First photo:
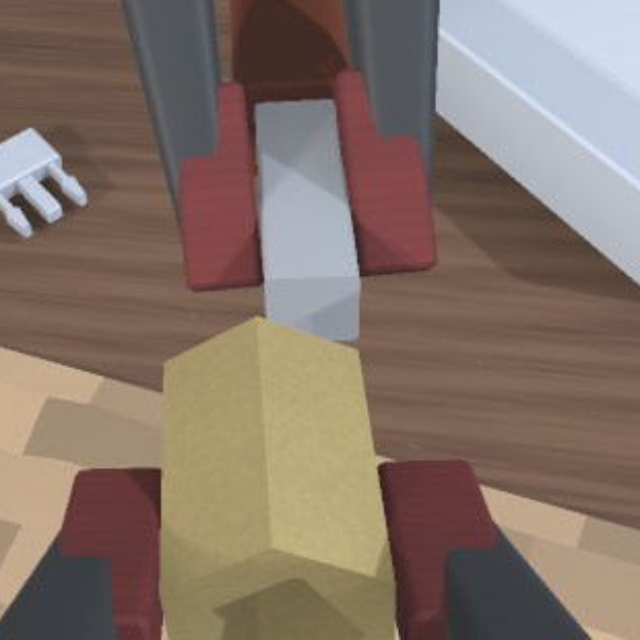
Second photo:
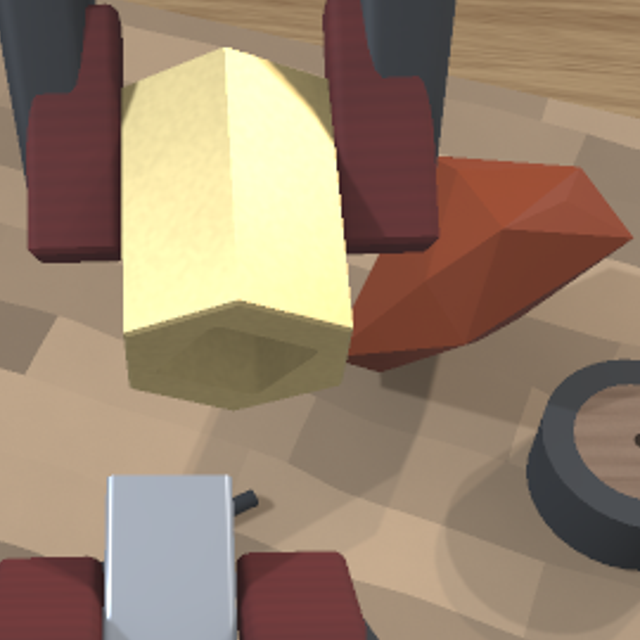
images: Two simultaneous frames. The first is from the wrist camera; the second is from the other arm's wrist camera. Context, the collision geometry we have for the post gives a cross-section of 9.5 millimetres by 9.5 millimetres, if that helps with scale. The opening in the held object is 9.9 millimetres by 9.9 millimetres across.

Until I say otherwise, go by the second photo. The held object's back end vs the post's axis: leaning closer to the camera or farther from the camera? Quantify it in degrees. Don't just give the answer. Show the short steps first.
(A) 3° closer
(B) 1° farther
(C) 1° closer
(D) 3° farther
Leading end at (236, 362)
20 mm back along its center line: (225, 158)
If it were straight, that would be at (228, 164)
The difference has a component of 6.8 px closer to the camera
At about 6.67 px/mm, that's 6.8 / 6.67 = 1.0 mm
Its back end leans asin(1.0 / 20) = 3° that way, so its leading end points farther from the camera
So: A
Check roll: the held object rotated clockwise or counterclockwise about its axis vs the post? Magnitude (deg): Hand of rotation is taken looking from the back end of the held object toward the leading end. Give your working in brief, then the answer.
Across its leading end, its midline runs from (130, 337) to (335, 384)
Matched to the post, that would run from (117, 365) to (357, 358)
So it's rolled about 32° counterclockwise
So: Counterclockwise, 32°
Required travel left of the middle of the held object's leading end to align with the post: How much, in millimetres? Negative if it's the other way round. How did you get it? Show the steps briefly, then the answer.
Leading end at (236, 362), post at (171, 500)
Gap along the axis ≈ 11.4 mm
Pushed straight on, it lands at (240, 493)
Its miss has a component of 69.6 px right
Scale that way ≈ 13.0 px/mm
Offset = 69.6 / 13.0 = 5.4 mm
So: 5.4
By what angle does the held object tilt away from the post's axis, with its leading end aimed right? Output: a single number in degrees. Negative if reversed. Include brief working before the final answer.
Leading end at (236, 362)
20 mm back along its center line: (225, 158)
If it were straight, that would be at (228, 164)
The difference has a component of 3.6 px left
At about 11.32 px/mm, that's 3.6 / 11.32 = 0.3 mm
Its back end leans asin(0.3 / 20) = 1° that way, so its leading end points right
So: 1
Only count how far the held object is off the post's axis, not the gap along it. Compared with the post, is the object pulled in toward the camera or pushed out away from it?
Pulled in
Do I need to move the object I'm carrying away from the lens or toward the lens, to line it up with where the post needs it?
I need to move it away from the lens.
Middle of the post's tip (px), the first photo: (312, 310)
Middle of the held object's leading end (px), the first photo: (263, 391)
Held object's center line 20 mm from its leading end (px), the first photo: (276, 577)
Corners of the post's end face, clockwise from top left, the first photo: (264, 279), (360, 275), (358, 339), (267, 343)
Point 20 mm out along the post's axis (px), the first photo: (328, 475)
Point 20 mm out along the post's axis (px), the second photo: (169, 282)
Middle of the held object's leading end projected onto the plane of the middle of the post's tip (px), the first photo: (259, 303)
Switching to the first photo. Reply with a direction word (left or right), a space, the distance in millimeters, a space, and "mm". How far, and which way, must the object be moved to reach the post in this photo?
right 5.3 mm
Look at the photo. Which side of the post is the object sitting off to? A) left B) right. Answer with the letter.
A
